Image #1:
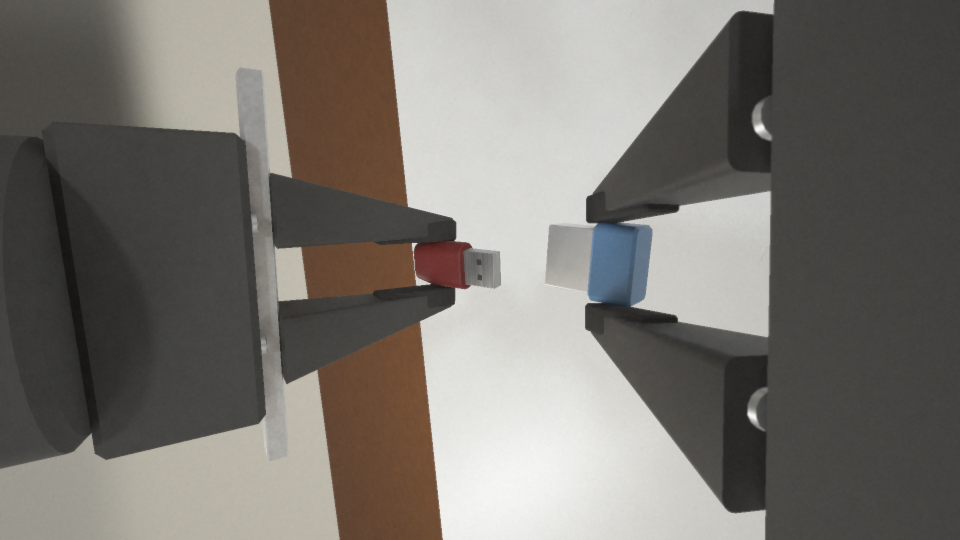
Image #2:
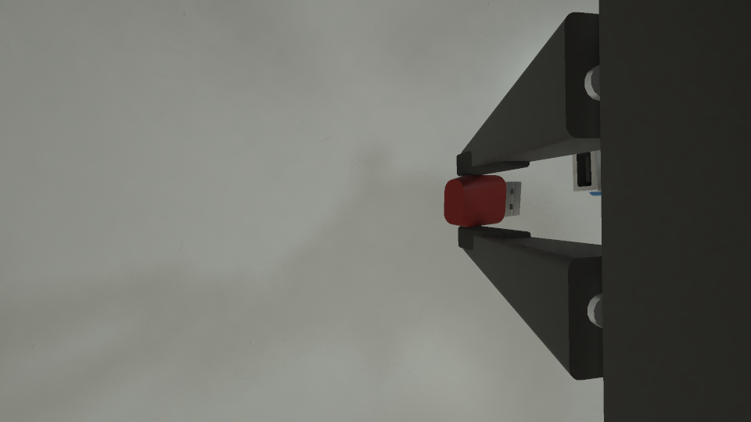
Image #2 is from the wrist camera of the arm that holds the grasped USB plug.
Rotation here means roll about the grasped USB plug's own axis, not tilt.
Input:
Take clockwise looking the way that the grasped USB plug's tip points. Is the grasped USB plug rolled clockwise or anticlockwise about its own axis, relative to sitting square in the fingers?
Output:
clockwise
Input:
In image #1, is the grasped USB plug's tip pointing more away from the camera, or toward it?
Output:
toward
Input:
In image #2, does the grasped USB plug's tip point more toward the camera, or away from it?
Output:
away
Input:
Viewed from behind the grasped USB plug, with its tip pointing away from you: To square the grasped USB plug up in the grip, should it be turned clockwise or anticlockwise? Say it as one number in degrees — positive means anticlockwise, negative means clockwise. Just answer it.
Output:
6
